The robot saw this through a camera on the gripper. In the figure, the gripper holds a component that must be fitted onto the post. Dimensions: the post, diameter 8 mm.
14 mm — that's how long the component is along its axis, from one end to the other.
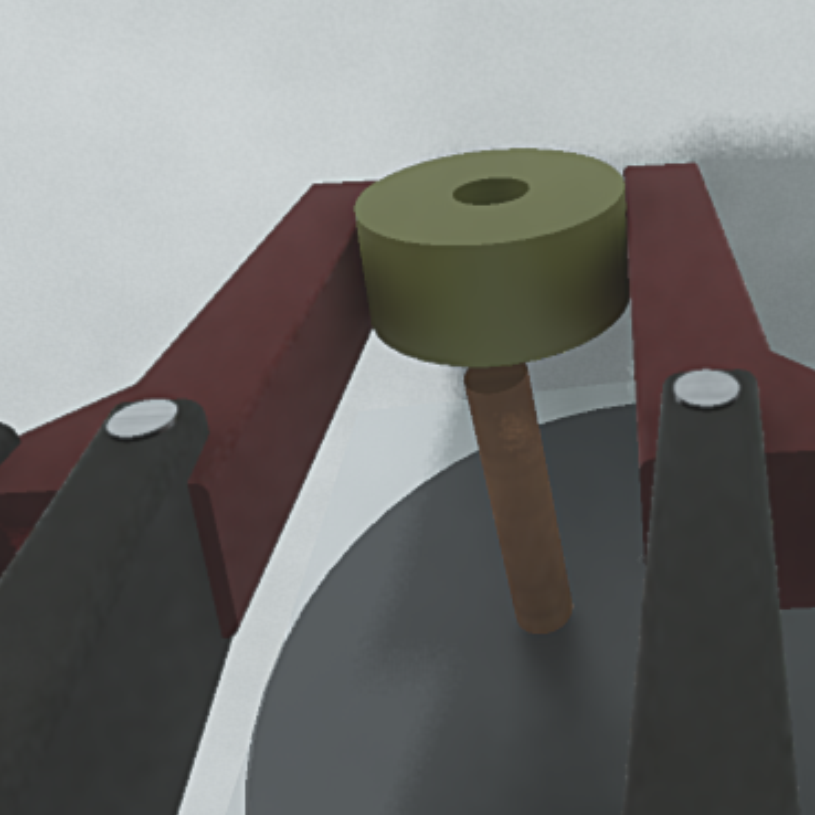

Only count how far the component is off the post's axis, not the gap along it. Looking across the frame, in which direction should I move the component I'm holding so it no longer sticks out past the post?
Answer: To the left.
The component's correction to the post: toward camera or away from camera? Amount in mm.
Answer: Away from camera, 3 mm.
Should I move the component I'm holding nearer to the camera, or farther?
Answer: I should move it farther.
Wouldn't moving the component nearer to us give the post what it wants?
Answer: No
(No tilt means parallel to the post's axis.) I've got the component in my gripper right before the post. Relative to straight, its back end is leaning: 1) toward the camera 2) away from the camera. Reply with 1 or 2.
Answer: 2
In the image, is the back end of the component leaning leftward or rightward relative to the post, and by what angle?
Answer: Rightward, 5°
